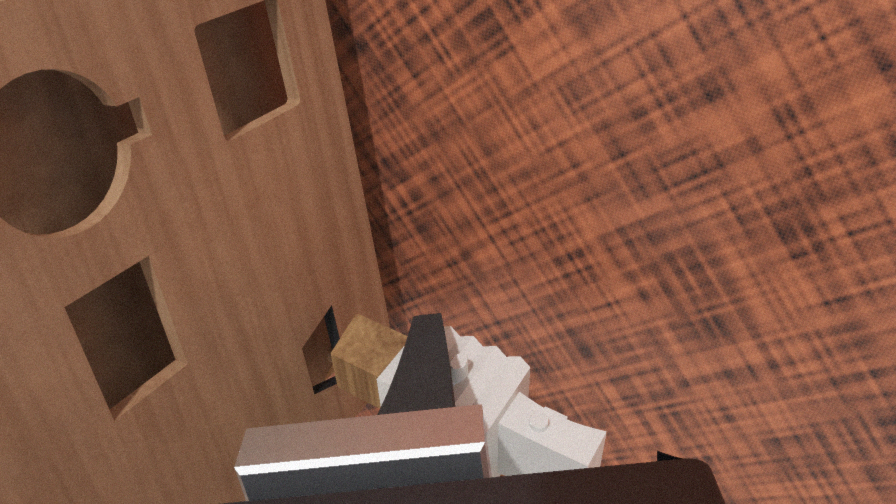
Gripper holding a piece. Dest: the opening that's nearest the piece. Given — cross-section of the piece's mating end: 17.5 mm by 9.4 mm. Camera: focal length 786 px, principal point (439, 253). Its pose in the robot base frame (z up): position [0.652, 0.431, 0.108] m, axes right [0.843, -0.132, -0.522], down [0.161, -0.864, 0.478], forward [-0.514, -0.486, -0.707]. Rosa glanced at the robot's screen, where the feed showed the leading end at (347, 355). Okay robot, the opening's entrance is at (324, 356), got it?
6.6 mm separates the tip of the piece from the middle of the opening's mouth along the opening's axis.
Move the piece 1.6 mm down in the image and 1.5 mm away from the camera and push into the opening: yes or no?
No. Tilt the piece's tail end 8 degrees up in the image and 8 degrees toward the camera, pivoting on its leading end. Roll it 9 degrees clockwise, as seen from its tail end. Then make that move, and slide it straight in.
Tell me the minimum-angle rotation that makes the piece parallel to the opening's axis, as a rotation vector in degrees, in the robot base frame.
[0, 0, 12]
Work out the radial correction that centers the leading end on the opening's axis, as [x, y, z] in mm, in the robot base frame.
[0.0, -2.2, 0.1]
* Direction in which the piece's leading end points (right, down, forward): [-0.85, -0.34, 0.41]
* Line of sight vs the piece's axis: 63 degrees
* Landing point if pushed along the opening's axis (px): (323, 348)
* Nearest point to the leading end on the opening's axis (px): (348, 363)
